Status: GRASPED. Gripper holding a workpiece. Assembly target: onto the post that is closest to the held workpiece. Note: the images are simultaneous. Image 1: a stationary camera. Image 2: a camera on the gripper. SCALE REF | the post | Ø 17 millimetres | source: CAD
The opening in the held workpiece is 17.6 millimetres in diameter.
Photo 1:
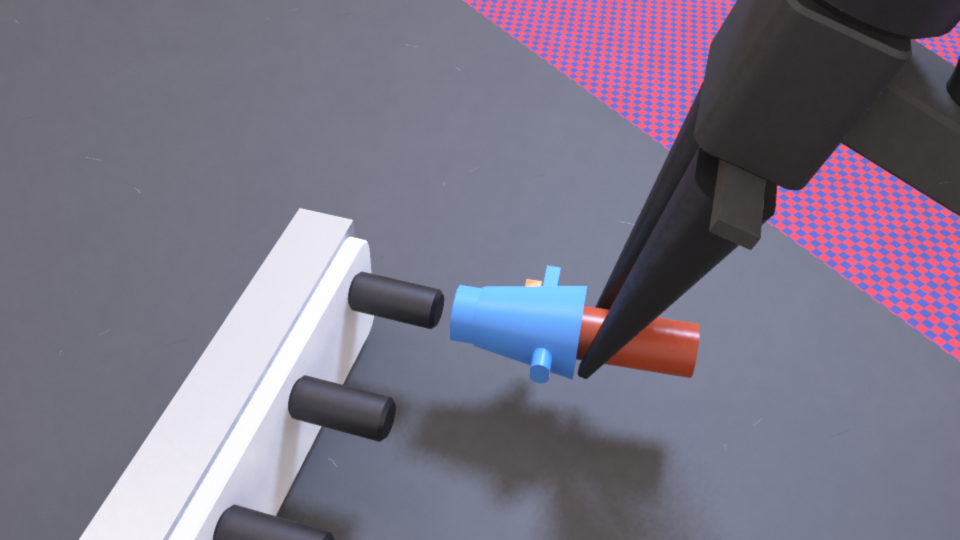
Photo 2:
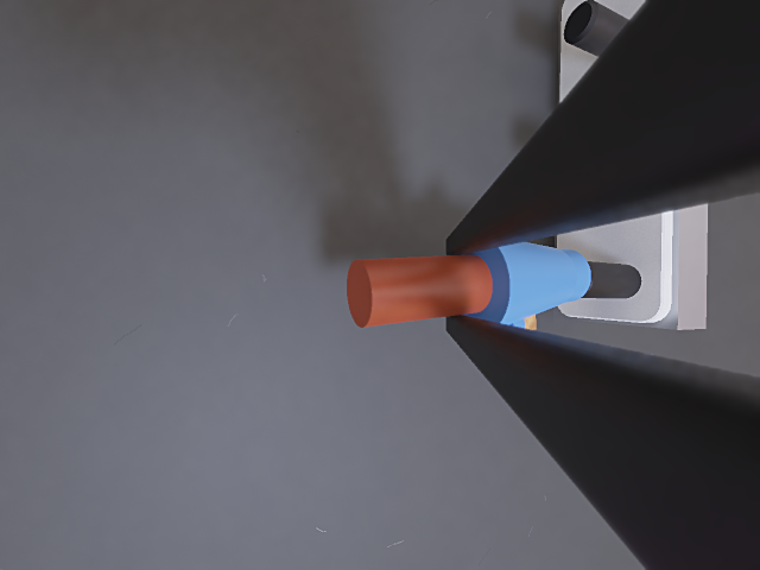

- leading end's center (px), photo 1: (455, 312)
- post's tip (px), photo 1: (439, 310)
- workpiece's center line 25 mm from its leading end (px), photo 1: (515, 322)
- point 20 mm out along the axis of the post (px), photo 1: (485, 321)
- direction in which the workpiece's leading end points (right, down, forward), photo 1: [-0.98, -0.15, 0.12]
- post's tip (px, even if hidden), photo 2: (573, 279)
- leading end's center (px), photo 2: (566, 275)
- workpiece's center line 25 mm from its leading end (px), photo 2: (523, 279)
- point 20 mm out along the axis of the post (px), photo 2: (541, 277)
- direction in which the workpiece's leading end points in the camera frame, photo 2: [0.90, -0.07, 0.42]
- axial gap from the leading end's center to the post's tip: 7.5 mm
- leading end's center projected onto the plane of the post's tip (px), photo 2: (577, 276)
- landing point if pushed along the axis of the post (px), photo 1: (438, 308)
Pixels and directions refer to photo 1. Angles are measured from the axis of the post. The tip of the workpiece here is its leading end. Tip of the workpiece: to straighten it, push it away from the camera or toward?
Away
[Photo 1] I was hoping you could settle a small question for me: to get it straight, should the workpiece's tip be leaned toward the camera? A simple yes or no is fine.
No
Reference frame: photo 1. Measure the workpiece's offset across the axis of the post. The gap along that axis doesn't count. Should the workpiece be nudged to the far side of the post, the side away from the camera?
Yes
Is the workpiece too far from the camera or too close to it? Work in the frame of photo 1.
Too close to the camera, by 2.6 mm.
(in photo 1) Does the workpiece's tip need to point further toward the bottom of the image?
No
